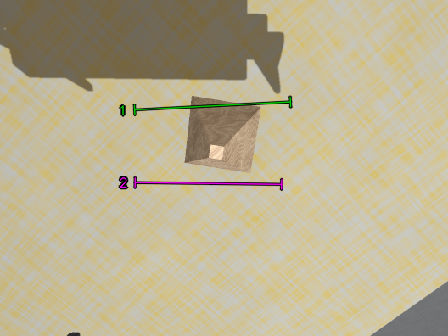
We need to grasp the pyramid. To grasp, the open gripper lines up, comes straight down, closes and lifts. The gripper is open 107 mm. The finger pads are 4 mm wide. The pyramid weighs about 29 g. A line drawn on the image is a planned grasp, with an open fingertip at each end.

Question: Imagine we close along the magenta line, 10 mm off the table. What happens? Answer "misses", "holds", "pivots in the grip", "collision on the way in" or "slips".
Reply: misses
